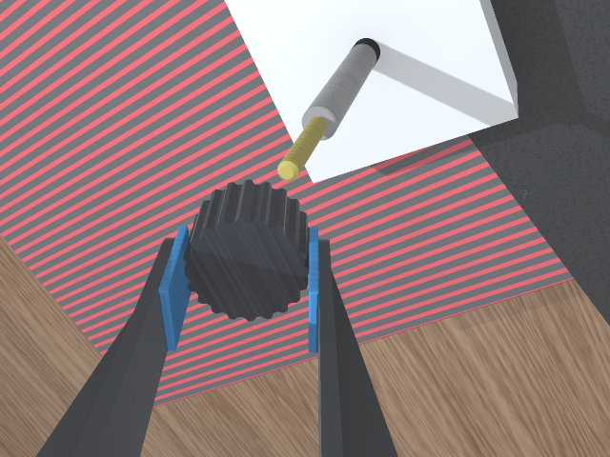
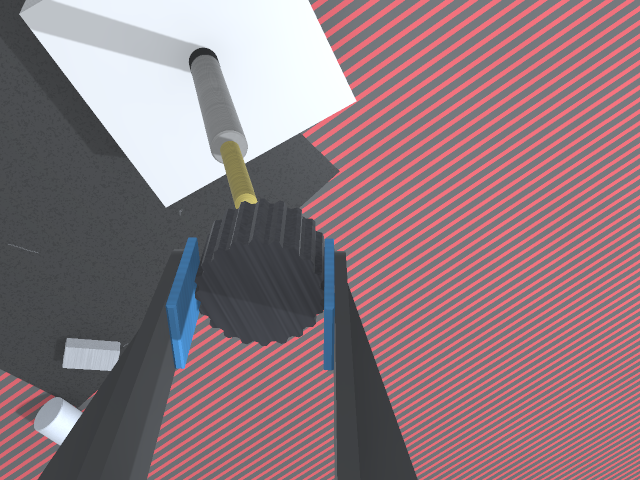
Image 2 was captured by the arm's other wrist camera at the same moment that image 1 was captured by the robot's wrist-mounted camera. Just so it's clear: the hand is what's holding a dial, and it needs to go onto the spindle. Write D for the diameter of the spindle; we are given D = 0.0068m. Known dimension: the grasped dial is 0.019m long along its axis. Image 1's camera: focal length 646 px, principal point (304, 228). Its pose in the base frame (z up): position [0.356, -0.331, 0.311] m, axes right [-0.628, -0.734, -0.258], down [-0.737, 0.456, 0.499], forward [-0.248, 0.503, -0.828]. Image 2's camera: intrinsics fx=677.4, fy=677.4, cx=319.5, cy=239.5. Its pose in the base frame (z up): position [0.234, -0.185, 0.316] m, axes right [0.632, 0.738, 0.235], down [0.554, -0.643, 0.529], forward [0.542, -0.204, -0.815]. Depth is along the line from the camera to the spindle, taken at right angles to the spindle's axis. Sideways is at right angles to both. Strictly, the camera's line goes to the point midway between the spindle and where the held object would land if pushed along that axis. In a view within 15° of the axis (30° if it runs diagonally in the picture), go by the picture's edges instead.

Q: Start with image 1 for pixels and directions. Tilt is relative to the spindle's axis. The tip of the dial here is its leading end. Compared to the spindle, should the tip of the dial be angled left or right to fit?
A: Right.
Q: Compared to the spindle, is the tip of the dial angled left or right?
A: Left.
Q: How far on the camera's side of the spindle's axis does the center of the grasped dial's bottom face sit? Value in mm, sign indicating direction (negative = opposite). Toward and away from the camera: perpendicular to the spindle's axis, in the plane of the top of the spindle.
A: -3.2
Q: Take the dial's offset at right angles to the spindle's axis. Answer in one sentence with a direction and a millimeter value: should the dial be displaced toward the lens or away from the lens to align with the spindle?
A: It should be displaced 3.2 mm toward the lens.
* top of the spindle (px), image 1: (286, 172)
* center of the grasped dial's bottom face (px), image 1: (252, 230)
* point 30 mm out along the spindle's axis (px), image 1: (255, 221)
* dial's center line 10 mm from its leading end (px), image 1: (249, 251)
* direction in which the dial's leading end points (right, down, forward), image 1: [0.01, -0.53, 0.85]
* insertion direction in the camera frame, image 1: [0.26, -0.50, 0.83]
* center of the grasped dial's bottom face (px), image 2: (266, 251)
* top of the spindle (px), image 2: (246, 205)
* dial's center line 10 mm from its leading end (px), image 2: (263, 273)
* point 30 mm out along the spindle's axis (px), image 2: (263, 261)
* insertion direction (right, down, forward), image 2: [-0.24, -0.53, 0.82]
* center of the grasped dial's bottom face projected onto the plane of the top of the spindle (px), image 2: (248, 195)
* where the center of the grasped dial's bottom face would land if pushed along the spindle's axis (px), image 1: (284, 181)
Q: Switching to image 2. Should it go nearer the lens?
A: No
